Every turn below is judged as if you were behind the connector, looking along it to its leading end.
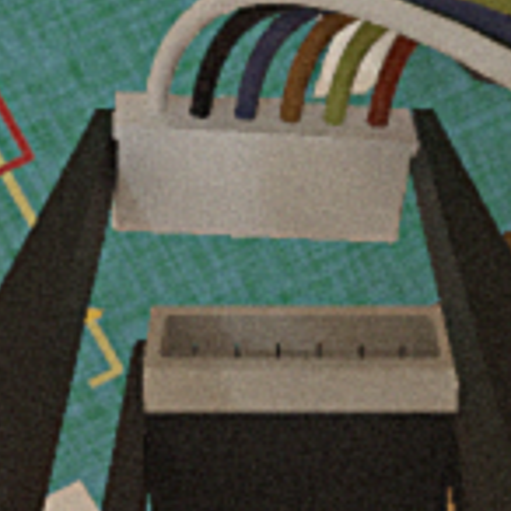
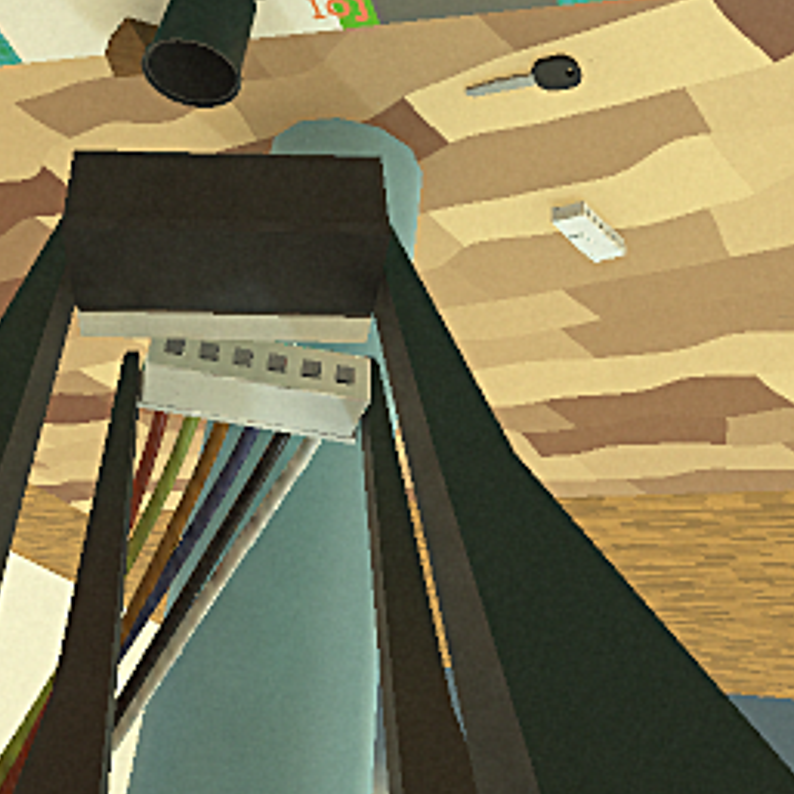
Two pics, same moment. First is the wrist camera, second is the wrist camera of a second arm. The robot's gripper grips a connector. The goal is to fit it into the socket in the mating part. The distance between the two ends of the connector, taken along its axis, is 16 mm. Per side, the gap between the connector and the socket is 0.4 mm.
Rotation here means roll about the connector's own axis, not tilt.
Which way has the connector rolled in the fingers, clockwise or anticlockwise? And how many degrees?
anticlockwise, 5.5°
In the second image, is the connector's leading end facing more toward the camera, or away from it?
toward
